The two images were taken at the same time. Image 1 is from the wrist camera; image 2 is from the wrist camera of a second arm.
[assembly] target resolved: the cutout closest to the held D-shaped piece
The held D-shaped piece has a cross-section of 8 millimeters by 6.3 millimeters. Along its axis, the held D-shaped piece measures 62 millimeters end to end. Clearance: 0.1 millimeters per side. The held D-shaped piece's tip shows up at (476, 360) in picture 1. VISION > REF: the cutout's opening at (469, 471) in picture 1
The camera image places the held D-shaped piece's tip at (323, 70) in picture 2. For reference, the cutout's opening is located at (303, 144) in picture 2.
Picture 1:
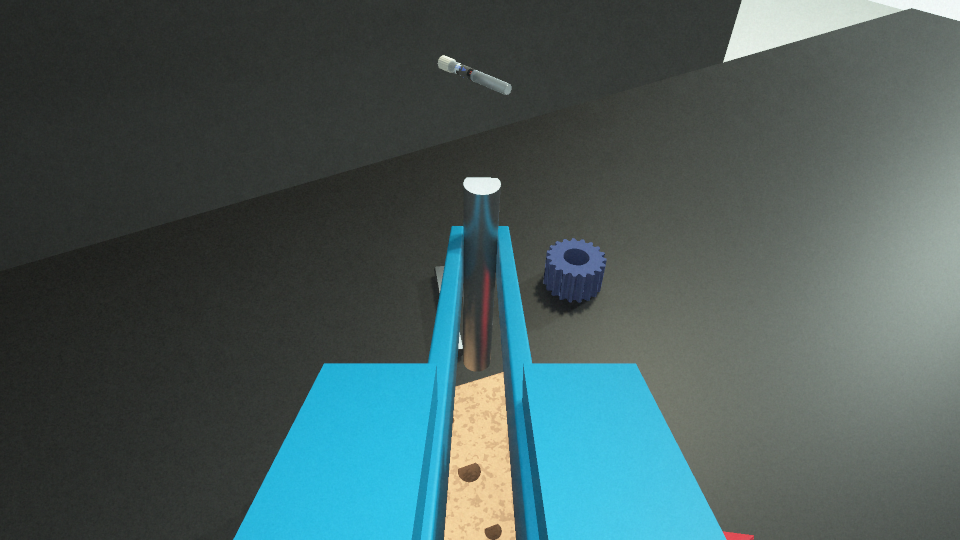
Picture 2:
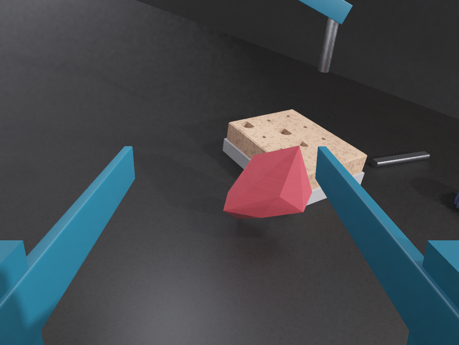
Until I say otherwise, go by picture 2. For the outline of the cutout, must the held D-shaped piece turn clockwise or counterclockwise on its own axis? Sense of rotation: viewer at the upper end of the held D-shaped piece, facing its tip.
counterclockwise

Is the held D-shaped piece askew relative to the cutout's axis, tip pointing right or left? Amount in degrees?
2 degrees right

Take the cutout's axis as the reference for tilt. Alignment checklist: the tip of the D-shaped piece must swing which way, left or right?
left

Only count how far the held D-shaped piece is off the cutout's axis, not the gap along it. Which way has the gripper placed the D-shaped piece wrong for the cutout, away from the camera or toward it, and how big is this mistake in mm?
Toward the camera, 1.3 mm.

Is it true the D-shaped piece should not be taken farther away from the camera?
No
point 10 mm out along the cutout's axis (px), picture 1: (469, 456)
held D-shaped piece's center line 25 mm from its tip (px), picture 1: (478, 301)
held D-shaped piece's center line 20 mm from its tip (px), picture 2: (329, 42)
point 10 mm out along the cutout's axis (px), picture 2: (306, 133)
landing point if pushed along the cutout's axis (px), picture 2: (305, 145)
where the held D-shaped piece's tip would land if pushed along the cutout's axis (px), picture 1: (474, 468)
